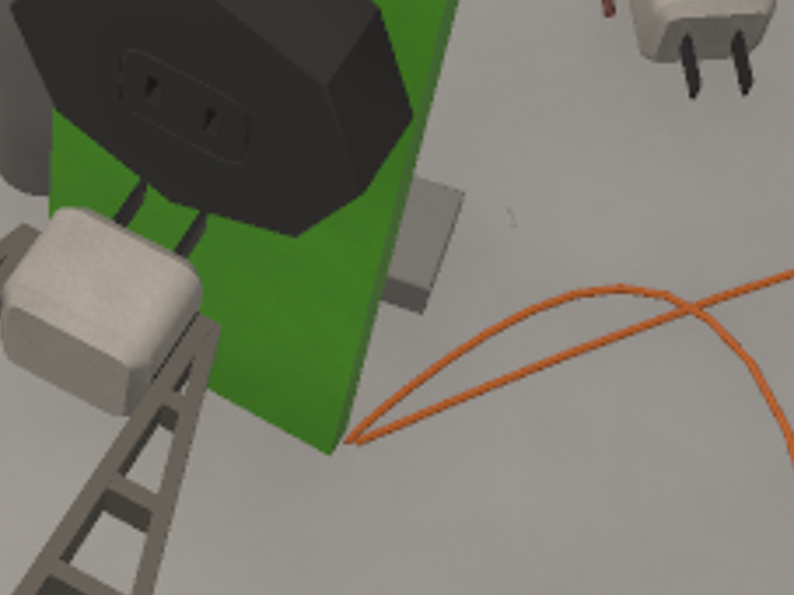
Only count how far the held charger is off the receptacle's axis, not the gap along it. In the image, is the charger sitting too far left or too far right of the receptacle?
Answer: Right
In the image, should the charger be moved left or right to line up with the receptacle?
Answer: Left
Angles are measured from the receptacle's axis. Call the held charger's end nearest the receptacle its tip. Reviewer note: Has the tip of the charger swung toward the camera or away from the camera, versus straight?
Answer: The tip has swung 4° away from the camera.
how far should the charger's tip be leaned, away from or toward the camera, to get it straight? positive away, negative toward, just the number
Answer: -4°
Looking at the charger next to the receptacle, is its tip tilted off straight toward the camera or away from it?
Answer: Its tip is tilted off away from the camera.
